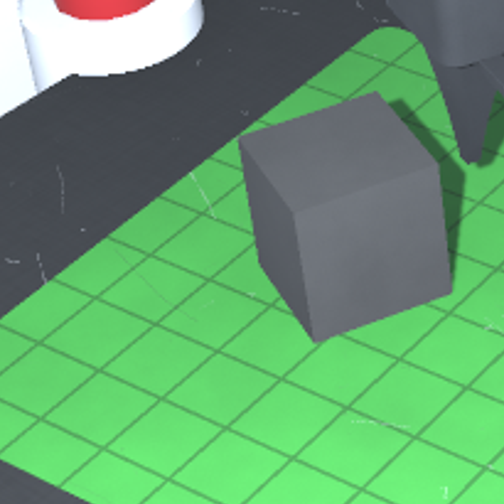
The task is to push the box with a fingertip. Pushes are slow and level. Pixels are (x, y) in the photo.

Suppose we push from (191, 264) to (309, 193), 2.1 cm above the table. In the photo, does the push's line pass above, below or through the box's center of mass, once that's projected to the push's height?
Above it

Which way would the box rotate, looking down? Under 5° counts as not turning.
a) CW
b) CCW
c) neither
a
